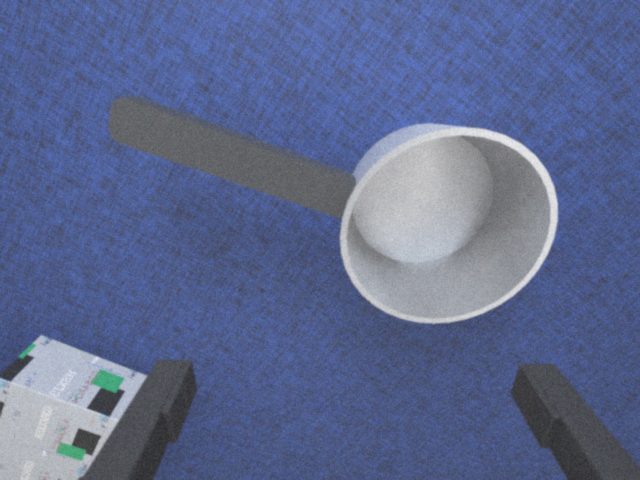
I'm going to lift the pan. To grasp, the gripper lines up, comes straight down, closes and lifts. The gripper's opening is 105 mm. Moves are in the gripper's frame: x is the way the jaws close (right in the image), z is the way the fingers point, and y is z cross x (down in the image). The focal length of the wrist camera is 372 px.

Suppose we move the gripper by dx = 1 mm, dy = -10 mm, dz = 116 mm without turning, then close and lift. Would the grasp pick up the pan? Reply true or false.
true
